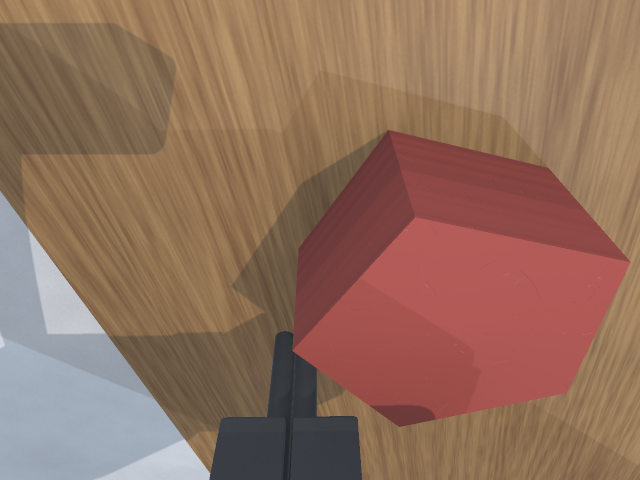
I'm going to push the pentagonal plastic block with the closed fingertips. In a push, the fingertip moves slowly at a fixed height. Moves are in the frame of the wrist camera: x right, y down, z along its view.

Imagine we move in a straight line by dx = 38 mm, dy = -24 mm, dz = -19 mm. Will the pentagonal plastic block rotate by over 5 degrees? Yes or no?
No

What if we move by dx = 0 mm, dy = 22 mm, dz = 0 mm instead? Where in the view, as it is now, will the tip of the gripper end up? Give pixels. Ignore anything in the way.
(296, 406)
